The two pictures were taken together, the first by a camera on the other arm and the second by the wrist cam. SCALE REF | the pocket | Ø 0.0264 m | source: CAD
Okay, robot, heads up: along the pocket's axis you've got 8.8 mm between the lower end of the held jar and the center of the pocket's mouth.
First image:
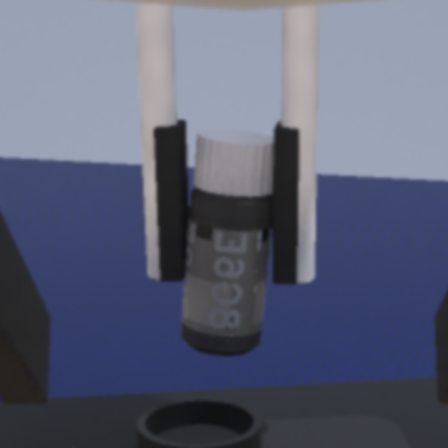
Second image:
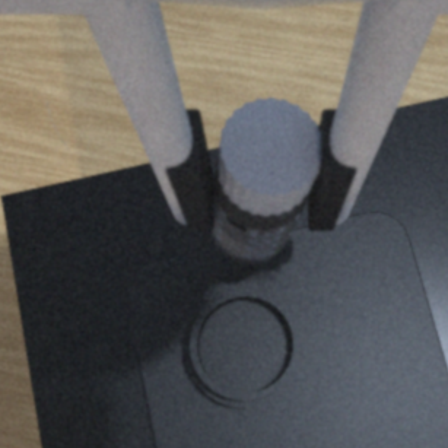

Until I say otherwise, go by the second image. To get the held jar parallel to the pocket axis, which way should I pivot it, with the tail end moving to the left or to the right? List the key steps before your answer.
Lower end at (250,228)
50 mm back along its center line: (270,152)
If it were straight, that would be at (245,155)
The difference has a component of 24.8 px to the right
At about 5.23 px/mm, that's 24.8 / 5.23 = 4.7 mm
Its tail end leans asin(4.7 / 50) = 5° that way, so its lower end points to the left
So: Left
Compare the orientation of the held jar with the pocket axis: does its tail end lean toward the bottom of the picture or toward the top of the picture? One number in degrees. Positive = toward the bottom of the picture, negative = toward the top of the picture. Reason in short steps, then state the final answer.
Lower end at (250,228)
50 mm back along its center line: (270,152)
If it were straight, that would be at (245,155)
The difference has a component of 4.0 px toward the top of the picture
At about 4.91 px/mm, that's 4.0 / 4.91 = 0.8 mm
Its tail end leans asin(0.8 / 50) = 1° that way, so its lower end points toward the bottom of the picture
So: -1
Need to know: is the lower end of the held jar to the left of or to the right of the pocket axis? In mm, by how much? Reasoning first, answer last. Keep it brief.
Lower end at (250,228), pocket at (245,344)
Gap along the axis ≈ 8.8 mm
Pushed straight in, it lands at (250,237)
Its miss has a component of 5.0 px to the right
Scale that way ≈ 3.61 px/mm
Offset = 5.0 / 3.61 = 1.4 mm
So: Right, 1.4 mm
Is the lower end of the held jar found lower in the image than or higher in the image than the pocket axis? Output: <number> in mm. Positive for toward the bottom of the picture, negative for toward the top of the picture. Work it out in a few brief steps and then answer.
Lower end at (250,228), pocket at (245,344)
Gap along the axis ≈ 8.8 mm
Pushed straight in, it lands at (250,237)
Its miss has a component of 106.6 px toward the top of the picture
Scale that way ≈ 3.55 px/mm
Offset = 106.6 / 3.55 = 30.0 mm
So: -30.0
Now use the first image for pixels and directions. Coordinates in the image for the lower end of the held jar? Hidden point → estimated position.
(220,345)
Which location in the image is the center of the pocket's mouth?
(199,421)
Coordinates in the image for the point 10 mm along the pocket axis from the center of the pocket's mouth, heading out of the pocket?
(198,382)
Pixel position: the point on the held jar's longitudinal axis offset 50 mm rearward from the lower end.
(236,149)
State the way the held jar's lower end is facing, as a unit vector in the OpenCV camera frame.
[-0.09, 0.89, 0.44]
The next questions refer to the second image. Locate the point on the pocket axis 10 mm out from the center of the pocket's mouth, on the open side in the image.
(244,340)
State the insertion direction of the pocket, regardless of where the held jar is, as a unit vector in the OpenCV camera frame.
[0.00, 0.20, 0.98]
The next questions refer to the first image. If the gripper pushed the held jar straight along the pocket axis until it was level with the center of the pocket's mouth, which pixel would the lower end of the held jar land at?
(220,376)
